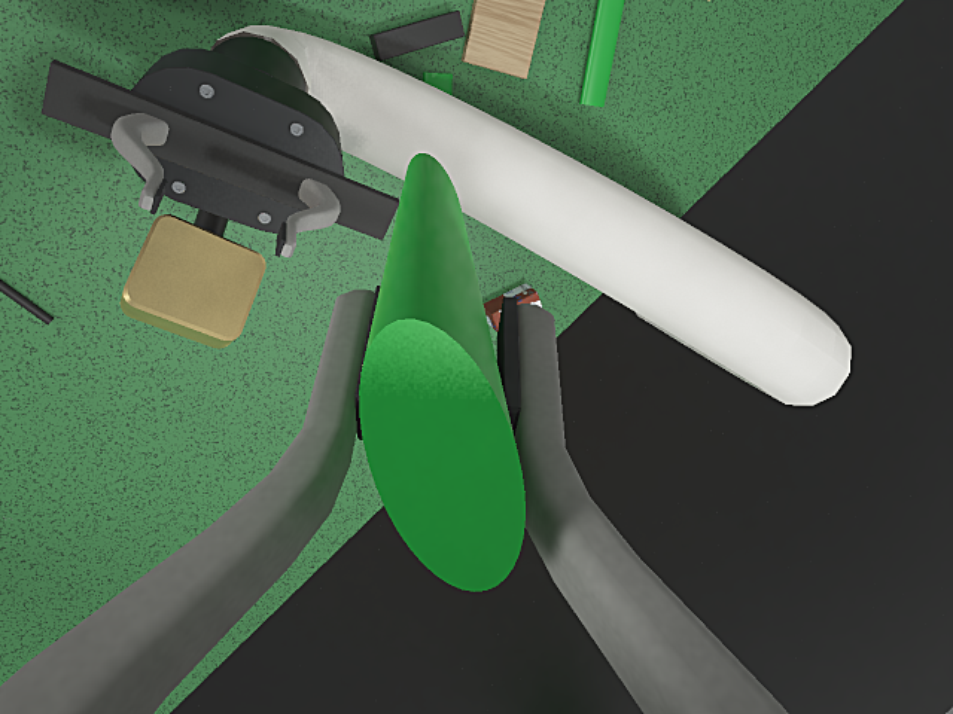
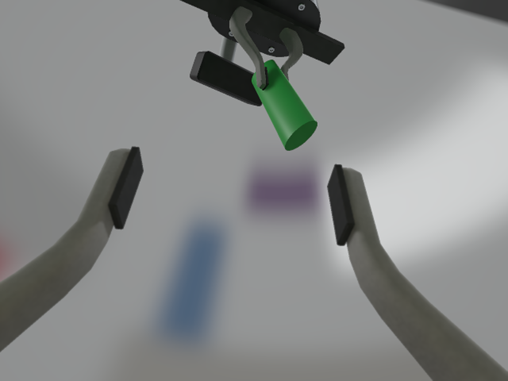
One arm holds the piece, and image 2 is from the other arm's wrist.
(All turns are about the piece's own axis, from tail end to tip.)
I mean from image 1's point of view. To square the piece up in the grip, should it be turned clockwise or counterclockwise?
Clockwise
